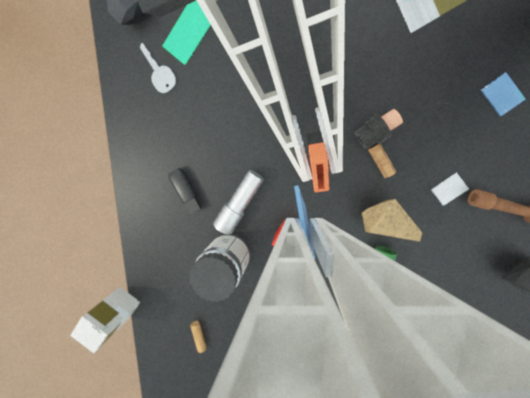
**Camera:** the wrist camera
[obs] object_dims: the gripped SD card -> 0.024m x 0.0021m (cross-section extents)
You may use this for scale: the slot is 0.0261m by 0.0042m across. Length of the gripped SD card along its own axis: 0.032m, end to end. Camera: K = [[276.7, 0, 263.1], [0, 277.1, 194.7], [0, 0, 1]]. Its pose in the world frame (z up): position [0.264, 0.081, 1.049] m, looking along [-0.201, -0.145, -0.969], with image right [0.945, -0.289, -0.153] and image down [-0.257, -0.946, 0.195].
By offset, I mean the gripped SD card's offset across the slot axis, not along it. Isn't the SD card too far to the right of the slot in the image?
No
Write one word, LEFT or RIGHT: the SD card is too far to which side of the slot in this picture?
LEFT
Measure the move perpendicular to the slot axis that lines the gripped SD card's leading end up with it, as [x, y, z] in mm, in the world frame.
[12.1, -10.0, -8.9]
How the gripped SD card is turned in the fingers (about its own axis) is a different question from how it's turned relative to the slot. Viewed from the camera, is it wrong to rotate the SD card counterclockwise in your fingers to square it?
Yes
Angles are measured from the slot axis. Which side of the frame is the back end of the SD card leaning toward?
Right
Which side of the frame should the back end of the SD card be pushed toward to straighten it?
Left
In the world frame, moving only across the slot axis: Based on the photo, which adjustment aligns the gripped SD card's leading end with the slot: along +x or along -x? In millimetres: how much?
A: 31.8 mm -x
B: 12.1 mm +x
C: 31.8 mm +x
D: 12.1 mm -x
B
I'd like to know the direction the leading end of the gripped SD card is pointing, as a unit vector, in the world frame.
[0.03, 0.75, -0.66]
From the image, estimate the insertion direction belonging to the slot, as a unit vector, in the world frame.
[0.08, 0.71, -0.70]
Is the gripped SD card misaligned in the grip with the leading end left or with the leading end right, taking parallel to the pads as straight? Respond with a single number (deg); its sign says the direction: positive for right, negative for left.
-5
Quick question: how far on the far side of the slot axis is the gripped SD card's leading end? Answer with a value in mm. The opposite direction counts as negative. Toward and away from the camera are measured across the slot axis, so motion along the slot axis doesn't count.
-12.2
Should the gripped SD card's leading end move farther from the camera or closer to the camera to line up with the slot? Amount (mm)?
farther, 12.2 mm
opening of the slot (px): (320, 177)
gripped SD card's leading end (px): (300, 196)
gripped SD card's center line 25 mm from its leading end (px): (307, 239)
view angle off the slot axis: 54°
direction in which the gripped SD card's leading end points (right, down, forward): [-0.08, -0.85, 0.52]
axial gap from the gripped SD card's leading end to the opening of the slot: 19.6 mm
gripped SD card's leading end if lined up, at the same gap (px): (325, 204)
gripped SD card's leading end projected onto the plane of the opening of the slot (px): (296, 169)
